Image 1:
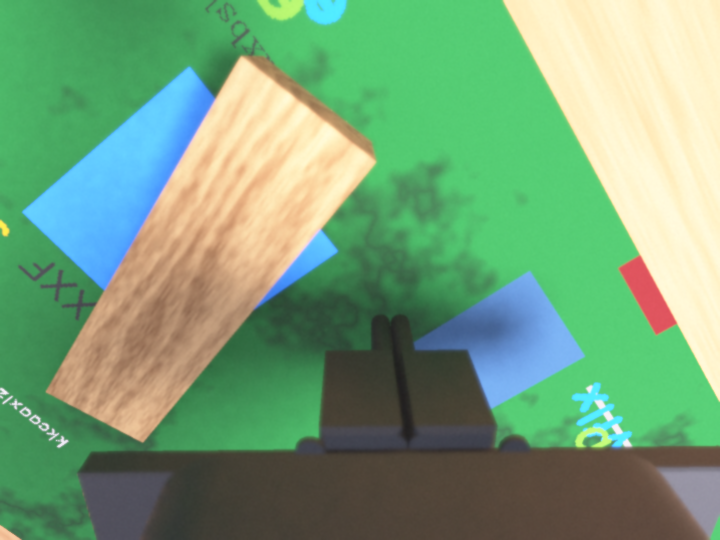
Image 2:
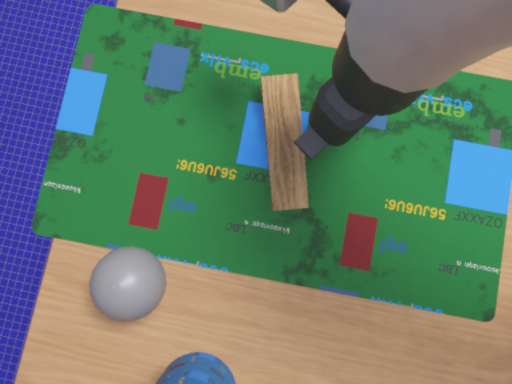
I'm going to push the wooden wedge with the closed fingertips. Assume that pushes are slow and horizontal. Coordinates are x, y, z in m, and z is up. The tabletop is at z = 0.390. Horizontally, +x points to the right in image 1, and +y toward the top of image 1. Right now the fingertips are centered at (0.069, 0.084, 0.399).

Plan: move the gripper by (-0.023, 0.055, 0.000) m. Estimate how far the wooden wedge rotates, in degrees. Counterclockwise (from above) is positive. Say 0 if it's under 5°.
28
